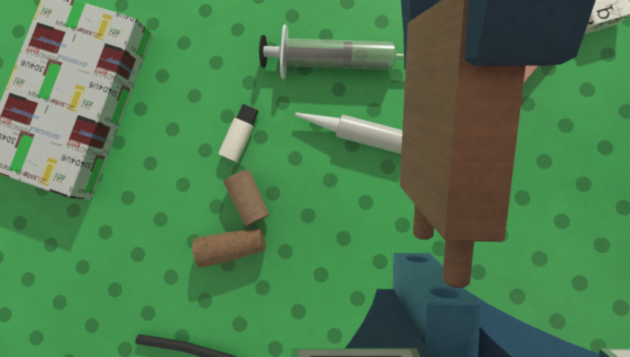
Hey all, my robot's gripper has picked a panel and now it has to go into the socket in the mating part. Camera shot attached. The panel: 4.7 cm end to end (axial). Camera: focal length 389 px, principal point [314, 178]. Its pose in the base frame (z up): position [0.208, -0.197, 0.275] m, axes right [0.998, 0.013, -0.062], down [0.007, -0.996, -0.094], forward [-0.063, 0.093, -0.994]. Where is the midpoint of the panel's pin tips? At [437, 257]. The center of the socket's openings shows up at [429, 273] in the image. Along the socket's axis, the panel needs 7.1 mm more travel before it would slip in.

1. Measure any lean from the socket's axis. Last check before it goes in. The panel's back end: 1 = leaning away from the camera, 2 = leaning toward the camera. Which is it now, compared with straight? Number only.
2
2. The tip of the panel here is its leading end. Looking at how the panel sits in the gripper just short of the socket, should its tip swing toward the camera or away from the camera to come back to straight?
Its tip should swing 7° toward the camera.
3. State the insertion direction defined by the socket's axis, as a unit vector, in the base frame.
[0.00, -0.98, -0.21]
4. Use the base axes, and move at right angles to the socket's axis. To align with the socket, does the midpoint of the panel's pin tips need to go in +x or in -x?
+x
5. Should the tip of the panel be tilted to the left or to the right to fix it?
The tip should be tilted to the right.
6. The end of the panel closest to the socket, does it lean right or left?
It leans left.
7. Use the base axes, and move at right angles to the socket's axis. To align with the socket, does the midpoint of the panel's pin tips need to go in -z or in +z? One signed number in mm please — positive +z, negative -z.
-9.8
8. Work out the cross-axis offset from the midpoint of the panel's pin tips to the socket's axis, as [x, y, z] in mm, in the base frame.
[1.0, 2.1, -9.8]
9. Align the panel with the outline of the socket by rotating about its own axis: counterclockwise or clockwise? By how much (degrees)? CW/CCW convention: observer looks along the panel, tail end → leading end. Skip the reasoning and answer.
0°
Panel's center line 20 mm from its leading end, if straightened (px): [440, 158]
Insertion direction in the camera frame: [0.00, 0.99, 0.12]
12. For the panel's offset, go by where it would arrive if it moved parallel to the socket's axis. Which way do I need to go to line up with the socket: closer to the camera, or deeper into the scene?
Deeper into the scene.
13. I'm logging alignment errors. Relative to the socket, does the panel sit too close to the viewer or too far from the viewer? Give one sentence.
It sits too close to the viewer.
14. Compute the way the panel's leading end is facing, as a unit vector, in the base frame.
[-0.01, -0.95, -0.33]
